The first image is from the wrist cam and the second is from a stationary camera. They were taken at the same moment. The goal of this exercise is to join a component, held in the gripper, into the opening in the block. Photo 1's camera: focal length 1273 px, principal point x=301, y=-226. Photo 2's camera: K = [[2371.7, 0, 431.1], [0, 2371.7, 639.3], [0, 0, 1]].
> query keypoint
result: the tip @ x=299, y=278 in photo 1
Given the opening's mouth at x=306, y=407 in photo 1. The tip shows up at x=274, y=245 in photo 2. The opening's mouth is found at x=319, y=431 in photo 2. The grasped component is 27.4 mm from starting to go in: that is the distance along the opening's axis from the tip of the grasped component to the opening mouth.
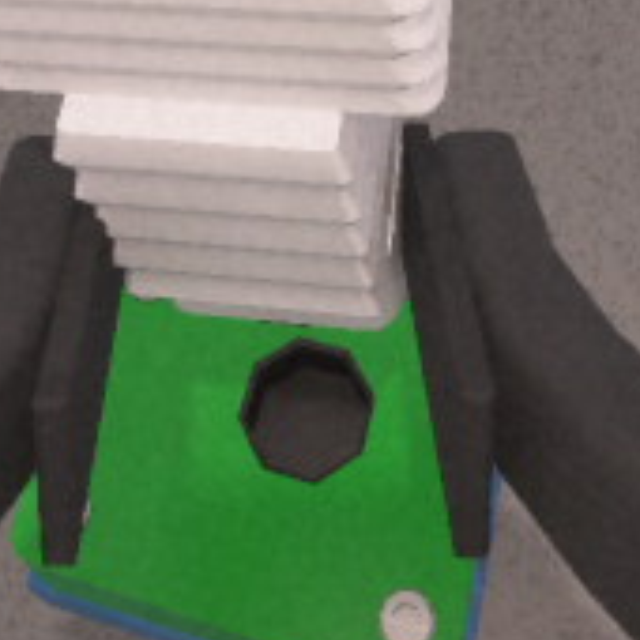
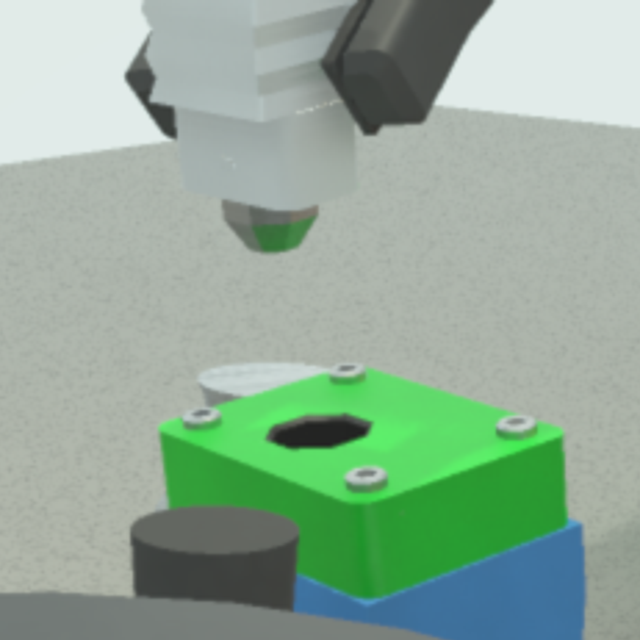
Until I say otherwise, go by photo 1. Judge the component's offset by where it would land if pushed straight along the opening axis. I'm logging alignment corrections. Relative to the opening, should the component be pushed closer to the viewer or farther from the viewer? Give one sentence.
It should be pushed closer to the viewer.
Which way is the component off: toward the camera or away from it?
Away from the camera, 3 mm.
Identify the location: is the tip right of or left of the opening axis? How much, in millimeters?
right, 3 mm
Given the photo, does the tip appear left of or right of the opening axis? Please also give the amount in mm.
right, 3 mm
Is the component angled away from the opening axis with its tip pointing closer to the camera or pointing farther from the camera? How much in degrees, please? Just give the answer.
closer, 1°
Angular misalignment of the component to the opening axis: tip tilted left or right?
right
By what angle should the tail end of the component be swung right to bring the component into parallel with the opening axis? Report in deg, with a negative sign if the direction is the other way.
2
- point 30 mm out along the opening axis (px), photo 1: x=280, y=308
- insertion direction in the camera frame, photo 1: [0.09, 0.68, 0.73]
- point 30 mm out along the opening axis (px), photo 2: x=299, y=221
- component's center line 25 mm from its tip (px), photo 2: x=260, y=59
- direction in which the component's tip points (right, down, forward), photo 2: [0.04, 0.90, 0.44]
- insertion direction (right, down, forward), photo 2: [0.07, 0.91, 0.41]
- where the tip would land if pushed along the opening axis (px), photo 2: x=293, y=438
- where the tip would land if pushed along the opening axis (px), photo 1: x=320, y=371
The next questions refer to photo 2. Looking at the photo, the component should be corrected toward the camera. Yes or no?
No
